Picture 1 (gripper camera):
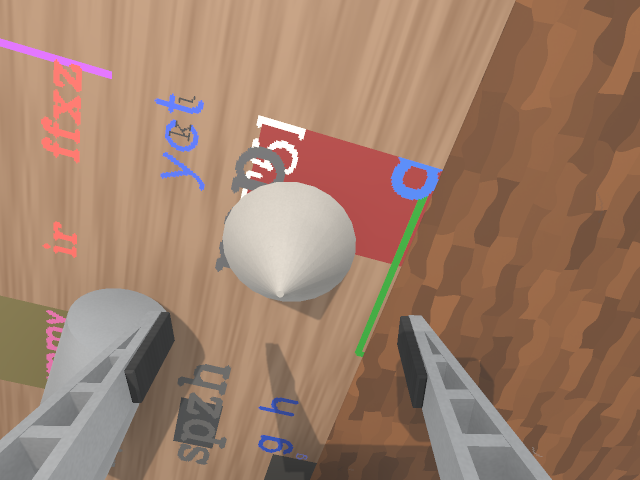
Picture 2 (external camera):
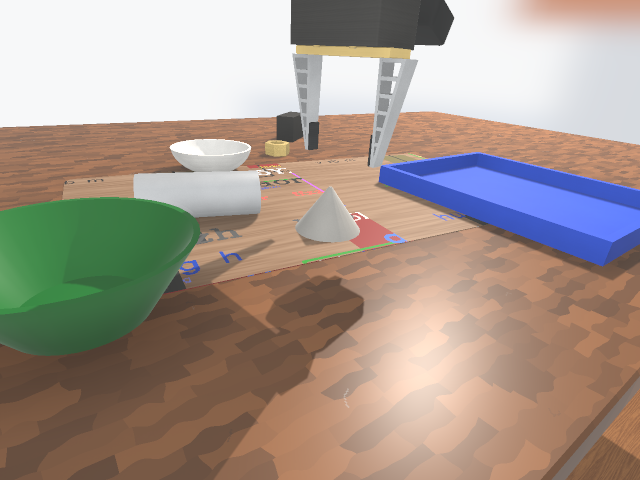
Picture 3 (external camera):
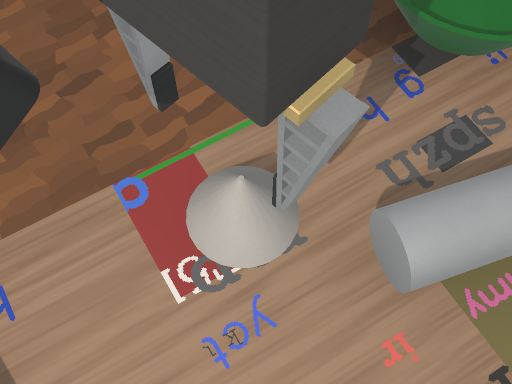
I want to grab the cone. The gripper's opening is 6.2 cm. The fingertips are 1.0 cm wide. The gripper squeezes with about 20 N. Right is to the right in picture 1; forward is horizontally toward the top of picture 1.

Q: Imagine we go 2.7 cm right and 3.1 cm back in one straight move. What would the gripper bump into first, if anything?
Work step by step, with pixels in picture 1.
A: Path of the gripper's tip: [285, 327] to [376, 409]
Height above the table: 6.2 cm to 6.2 cm
Nothing is in the way.
Answer: Nothing
